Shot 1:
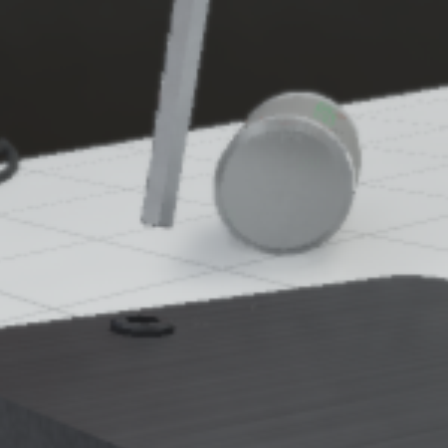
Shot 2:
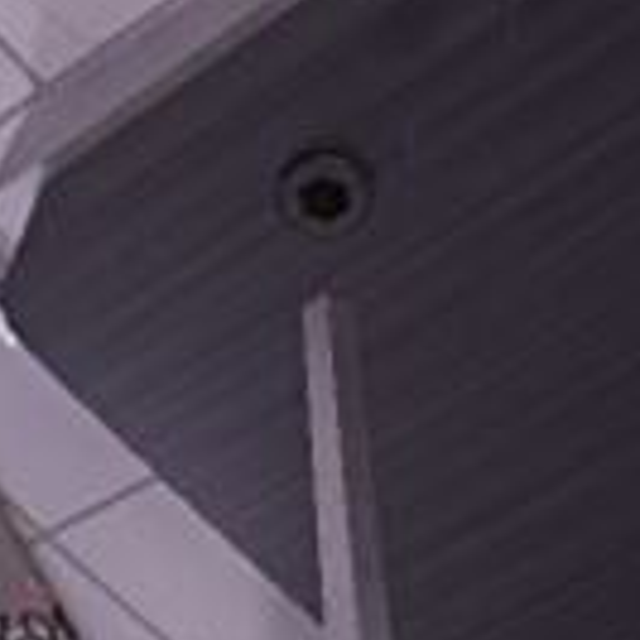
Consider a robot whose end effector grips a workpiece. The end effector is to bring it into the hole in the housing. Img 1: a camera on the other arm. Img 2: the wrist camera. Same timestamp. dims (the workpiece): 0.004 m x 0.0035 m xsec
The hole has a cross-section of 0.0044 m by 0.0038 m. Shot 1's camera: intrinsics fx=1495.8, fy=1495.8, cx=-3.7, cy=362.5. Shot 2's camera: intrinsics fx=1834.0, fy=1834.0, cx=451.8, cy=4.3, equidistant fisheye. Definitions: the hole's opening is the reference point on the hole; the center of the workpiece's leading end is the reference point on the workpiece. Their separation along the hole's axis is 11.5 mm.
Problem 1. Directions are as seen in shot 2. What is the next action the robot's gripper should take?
Swing the workpiece's rear end 6.0° left and 5.5° away from the camera, pivoting on its leading end. Turn it 3.5° counterclockwise, as seen from its rear end. Shift the workpiece 1.5 mm left and 2.7 mm towards the camera. Then push it straight in.

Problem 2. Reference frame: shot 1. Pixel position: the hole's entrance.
[142, 319]

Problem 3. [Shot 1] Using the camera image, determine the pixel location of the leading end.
[156, 225]

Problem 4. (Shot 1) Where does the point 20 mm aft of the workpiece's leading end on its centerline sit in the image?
[184, 46]

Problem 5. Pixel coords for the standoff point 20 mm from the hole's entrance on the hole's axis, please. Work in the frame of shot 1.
[149, 147]

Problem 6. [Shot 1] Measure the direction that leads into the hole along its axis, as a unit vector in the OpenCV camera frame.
[-0.01, 0.97, 0.25]

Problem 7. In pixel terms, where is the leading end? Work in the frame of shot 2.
[328, 315]

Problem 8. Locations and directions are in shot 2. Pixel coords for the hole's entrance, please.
[324, 199]

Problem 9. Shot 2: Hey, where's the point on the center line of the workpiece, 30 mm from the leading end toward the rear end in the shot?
[352, 573]

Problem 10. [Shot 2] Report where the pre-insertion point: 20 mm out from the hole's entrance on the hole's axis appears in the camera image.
[302, 353]

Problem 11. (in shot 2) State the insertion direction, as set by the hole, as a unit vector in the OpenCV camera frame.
[0.01, -0.43, 0.90]

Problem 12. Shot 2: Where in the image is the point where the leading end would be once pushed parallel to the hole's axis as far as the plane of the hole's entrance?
[338, 231]

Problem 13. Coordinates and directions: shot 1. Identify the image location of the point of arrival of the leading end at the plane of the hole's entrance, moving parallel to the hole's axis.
[152, 325]

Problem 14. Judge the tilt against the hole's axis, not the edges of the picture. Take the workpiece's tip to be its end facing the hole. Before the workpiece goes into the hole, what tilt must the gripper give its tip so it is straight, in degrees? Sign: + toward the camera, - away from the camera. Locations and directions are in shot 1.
-4.8°

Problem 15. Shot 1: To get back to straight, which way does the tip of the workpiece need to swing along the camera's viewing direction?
Away from the camera
